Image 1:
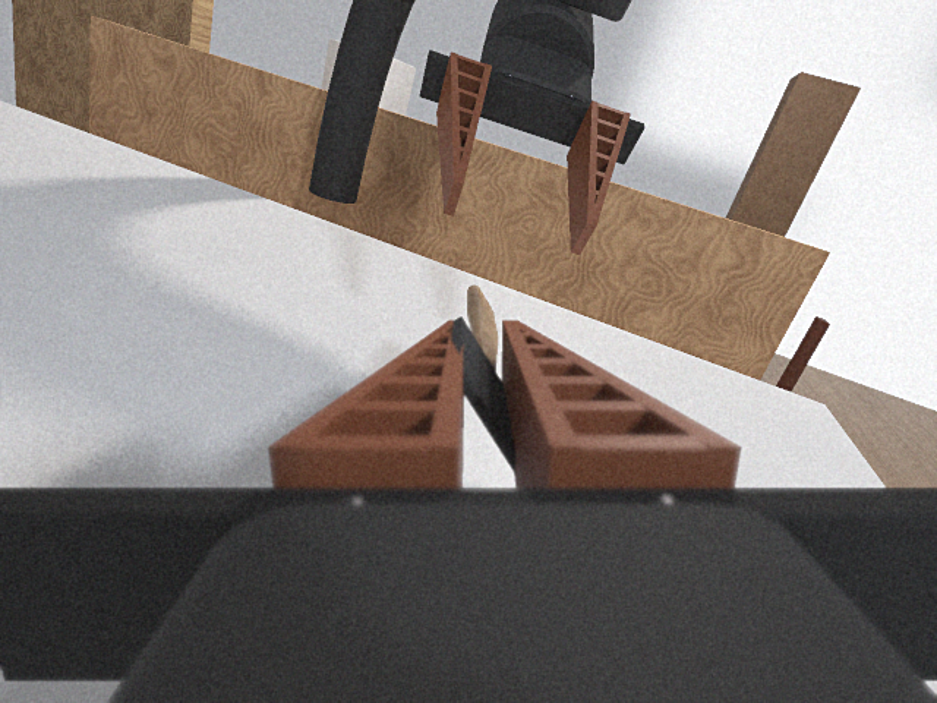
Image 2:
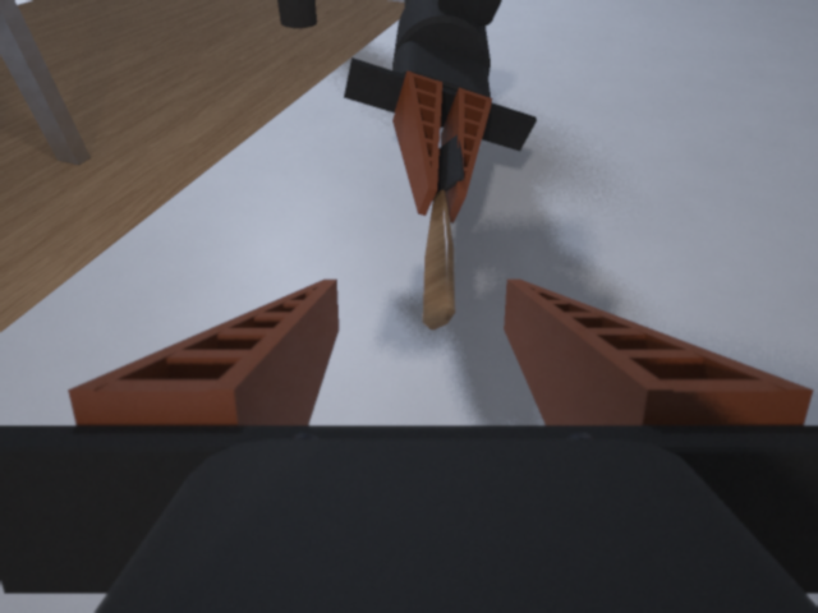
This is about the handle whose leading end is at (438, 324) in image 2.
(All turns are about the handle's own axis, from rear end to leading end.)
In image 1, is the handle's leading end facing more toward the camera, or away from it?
Away
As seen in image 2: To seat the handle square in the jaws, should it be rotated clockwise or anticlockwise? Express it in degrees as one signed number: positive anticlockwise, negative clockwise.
+31
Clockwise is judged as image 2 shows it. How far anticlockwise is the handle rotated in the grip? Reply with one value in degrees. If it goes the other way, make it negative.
-31
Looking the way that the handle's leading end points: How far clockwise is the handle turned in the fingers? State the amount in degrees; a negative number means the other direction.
-31
